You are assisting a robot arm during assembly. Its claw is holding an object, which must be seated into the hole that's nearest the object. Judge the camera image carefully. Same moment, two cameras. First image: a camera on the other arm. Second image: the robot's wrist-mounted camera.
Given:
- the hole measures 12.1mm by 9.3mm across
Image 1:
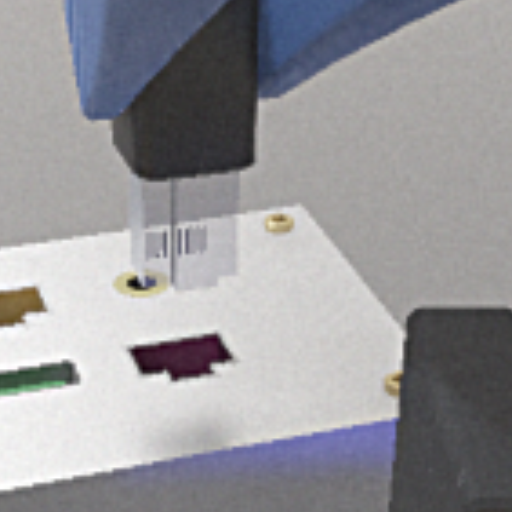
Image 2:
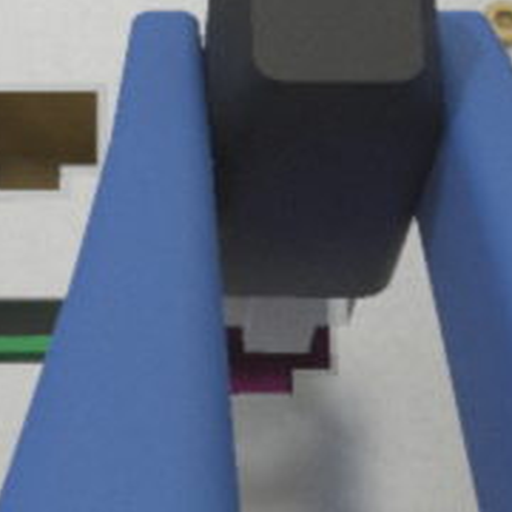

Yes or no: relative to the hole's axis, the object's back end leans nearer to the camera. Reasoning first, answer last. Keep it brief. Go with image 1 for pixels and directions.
Leading end at [183, 270]
20 mm back along its center line: [182, 115]
If it were straight, that would be at [181, 118]
The difference has a component of 3.1 px further from the camera
At about 3.51 px/mm, that's 3.1 / 3.51 = 0.9 mm
Its back end leans asin(0.9 / 20) = 3° that way, so its leading end points nearer to the camera
Answer: no
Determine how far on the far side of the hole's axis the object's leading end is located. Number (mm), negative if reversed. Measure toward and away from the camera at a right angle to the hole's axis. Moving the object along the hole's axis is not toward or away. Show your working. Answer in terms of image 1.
Image 1: leading end at [183, 270], hole at [180, 354]
Image 2: leading end at [273, 288], hole at [258, 329]
Let g be the gap along the axis, d the offset away from image 1's camera, and s the offset to the right in image 1
s ≈ 0.6 mm
In image 1 it looks 10.1 mm out along the axis: 0.84 g + 0.54 d = 10.1
In image 2 it looks 3.5 mm out along the axis: 0.32 g + 0.95 d - 0.06 s = 3.5
Solving: g = 12.3 mm, d = -0.4 mm
Answer: -0.4
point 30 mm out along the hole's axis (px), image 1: [177, 134]
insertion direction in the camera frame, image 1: [0.02, 0.86, 0.51]
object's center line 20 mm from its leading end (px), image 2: [296, 183]
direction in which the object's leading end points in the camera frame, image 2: [-0.02, 0.44, 0.90]
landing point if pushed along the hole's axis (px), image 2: [263, 336]
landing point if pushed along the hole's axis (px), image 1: [184, 356]
